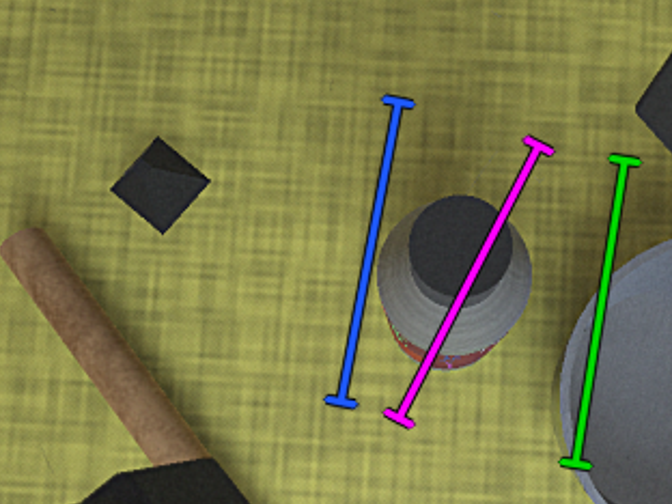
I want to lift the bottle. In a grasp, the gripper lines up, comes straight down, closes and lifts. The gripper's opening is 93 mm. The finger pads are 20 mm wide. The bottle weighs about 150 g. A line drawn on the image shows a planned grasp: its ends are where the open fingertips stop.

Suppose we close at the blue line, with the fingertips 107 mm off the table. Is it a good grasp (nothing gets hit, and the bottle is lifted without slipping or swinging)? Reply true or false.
false
